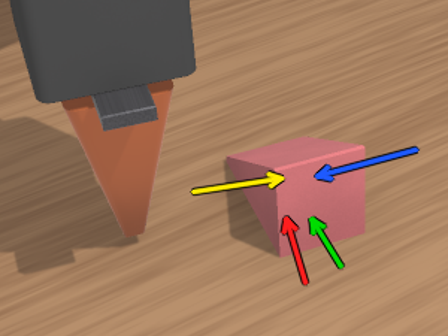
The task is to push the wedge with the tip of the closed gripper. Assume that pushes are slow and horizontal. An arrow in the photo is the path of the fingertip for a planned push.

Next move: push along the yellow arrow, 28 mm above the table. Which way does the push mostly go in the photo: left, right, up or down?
right

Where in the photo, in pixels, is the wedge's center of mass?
[300, 181]

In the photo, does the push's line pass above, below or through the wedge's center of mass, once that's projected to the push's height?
Below it

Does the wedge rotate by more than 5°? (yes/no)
yes
